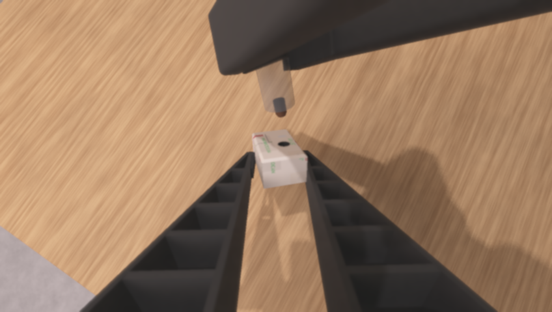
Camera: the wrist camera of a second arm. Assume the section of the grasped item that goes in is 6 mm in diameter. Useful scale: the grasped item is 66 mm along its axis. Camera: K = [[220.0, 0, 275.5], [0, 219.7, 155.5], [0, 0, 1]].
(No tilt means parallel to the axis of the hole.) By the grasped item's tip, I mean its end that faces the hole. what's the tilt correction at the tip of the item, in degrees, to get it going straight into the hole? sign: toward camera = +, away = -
+7.7°

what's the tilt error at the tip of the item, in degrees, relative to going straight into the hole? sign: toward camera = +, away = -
-7.7°

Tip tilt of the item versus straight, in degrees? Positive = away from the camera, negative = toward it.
+7.7°

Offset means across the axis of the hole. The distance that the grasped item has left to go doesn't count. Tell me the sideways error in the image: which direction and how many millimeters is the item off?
Left, 0.9 mm

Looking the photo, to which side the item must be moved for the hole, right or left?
Right

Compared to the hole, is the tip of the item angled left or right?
Right.
